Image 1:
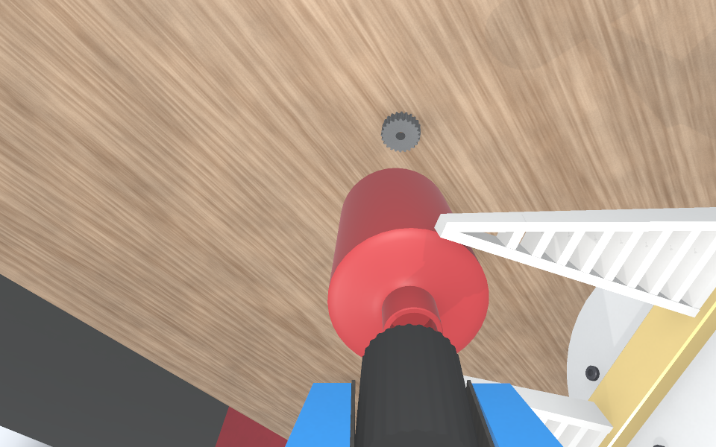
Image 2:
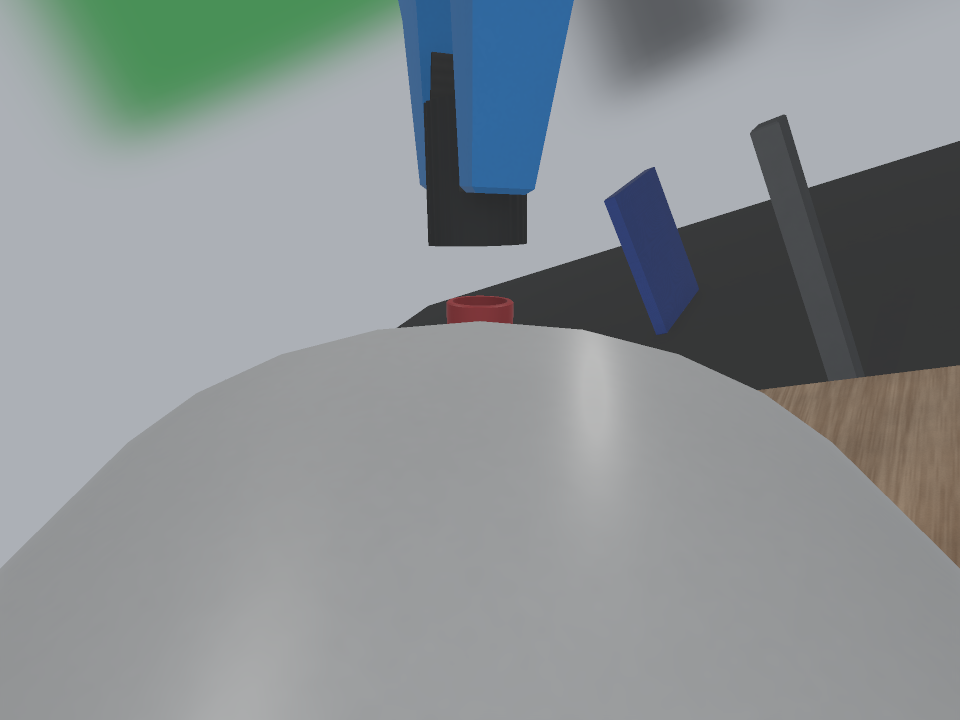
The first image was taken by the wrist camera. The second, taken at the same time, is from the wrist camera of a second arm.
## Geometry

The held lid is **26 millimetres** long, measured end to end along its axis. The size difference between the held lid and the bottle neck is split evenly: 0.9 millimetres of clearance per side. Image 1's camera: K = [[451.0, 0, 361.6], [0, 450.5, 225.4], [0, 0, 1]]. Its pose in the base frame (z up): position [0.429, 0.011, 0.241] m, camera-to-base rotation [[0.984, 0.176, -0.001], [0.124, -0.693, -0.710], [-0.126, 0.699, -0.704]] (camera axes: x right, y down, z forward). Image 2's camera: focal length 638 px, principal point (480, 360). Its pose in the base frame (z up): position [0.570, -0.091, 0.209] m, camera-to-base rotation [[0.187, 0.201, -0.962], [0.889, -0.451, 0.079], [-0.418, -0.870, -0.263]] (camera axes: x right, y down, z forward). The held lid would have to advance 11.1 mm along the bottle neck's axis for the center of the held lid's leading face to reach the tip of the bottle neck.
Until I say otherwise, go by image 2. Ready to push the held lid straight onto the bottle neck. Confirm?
Not yet. Swing the held lid's rear end 3 deg toward the viewer, pivoting on its leading end. Move the held lid 2 mm toward the viewer. Then push it straight on.
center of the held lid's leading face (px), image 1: (410, 365)
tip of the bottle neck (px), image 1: (413, 334)
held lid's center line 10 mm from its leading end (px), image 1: (412, 401)
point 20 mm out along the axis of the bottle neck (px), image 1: (423, 397)
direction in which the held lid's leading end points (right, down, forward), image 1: [0.06, -0.36, 0.93]
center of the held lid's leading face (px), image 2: (477, 244)
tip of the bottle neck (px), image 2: (479, 300)
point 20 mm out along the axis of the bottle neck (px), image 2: (479, 198)
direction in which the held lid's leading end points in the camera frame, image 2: [0.02, 0.98, 0.21]
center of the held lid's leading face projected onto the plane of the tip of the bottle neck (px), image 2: (477, 299)
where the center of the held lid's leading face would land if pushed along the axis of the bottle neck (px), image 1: (405, 333)
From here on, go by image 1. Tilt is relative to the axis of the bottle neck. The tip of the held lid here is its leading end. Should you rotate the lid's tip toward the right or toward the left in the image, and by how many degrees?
Toward the left, 3°
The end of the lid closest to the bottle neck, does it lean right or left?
It leans right.
